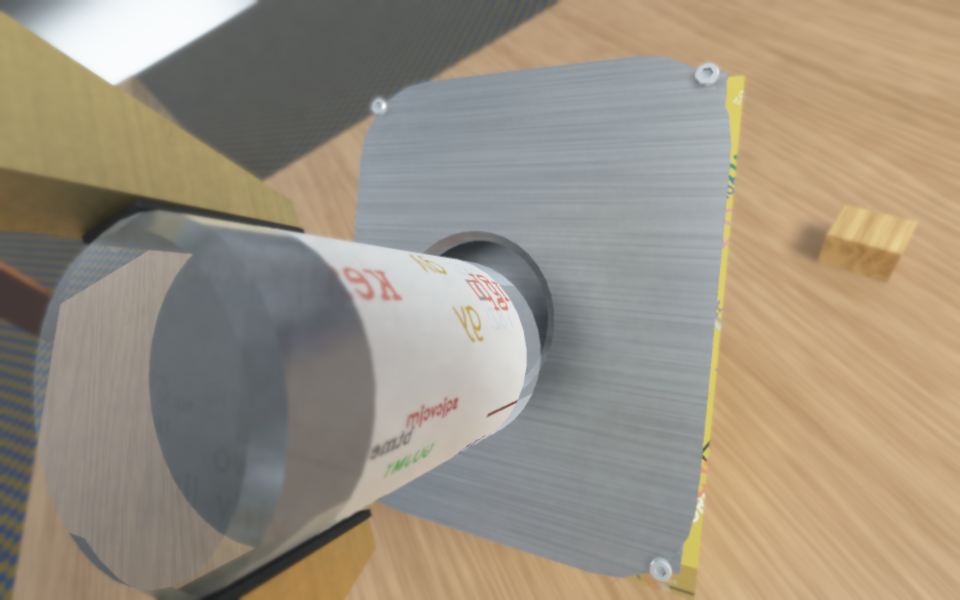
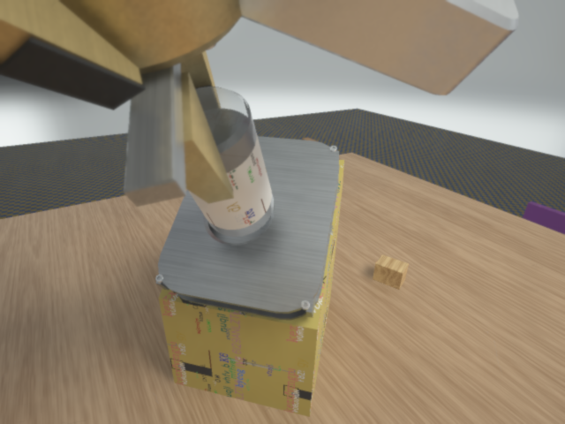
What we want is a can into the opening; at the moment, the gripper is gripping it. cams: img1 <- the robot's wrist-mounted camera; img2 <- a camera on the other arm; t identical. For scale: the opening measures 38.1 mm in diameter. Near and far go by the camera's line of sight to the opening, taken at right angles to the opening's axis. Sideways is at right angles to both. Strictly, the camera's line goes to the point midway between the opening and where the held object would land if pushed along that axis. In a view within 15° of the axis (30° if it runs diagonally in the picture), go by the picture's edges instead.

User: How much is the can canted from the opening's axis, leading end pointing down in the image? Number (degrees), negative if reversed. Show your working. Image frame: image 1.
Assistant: Leading end at (460, 348)
50 mm back along its center line: (261, 383)
If it were straight, that would be at (261, 383)
The difference has a component of 0.1 px up in the image
At about 8.57 px/mm, that's 0.1 / 8.57 = 0.0 mm
Its back end leans asin(0.0 / 50) = 0° that way
Final answer: 0
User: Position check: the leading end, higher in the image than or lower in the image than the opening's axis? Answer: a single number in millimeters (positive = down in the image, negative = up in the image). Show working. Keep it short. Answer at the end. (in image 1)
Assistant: Leading end at (460, 348), opening at (470, 318)
Gap along the axis ≈ 15.9 mm
Pushed straight in, it lands at (492, 343)
Its miss has a component of 27.6 px down in the image
Scale that way ≈ 4.21 px/mm
Offset = 27.6 / 4.21 = 6.6 mm
Final answer: +6.6
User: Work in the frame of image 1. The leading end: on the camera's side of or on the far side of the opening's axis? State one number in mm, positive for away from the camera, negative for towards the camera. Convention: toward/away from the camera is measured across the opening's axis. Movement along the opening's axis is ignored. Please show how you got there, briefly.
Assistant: Image 1: leading end at (460, 348), opening at (470, 318)
Image 2: leading end at (240, 207), opening at (238, 212)
Let g be the gap along the axis, d the offset away from image 1's camera, and s the offset downward in image 1
s ≈ 6.6 mm
In image 1 it looks 2.3 mm out along the axis: 0.45 g + 0.89 d - 0.05 s = 2.3
In image 2 it looks 1.9 mm across the axis (right is positive): -0.91 d - 0.41 s = 1.9
Solving: g = 15.9 mm, d = -5.1 mm
Final answer: -5.1
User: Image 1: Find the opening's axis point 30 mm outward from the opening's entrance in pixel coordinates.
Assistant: (397, 322)
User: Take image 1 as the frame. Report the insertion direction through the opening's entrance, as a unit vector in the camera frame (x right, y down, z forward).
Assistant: [0.43, 0.01, 0.90]
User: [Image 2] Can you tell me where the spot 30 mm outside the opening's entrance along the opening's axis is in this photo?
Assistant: (225, 182)
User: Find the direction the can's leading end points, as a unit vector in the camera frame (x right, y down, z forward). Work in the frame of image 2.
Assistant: [0.11, 0.50, 0.86]
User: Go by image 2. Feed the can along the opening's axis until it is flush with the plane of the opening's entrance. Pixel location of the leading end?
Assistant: (246, 221)
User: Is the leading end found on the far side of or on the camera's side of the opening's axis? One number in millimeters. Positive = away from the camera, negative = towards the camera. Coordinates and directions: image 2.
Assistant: -8.1
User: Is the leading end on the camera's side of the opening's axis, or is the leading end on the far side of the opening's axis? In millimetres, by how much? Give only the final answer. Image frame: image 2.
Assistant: 8.1 mm to the camera's side
